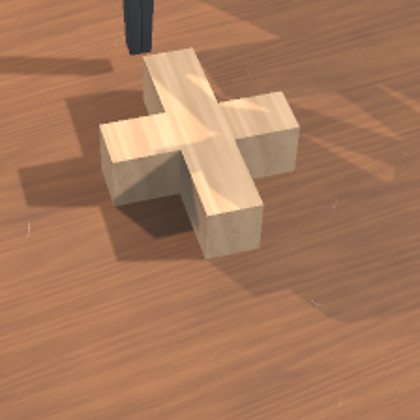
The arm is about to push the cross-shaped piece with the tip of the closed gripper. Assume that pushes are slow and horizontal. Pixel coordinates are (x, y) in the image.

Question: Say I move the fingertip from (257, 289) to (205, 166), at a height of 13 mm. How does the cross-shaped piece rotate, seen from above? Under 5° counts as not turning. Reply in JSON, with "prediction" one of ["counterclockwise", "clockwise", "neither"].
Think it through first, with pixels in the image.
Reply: In the image, it goes mostly up.
The center of mass is at (198, 148).
The push's line passes through the center of mass.
Pushing up, through the center of mass, slides it with almost no turn.
Answer: {"prediction": "neither"}
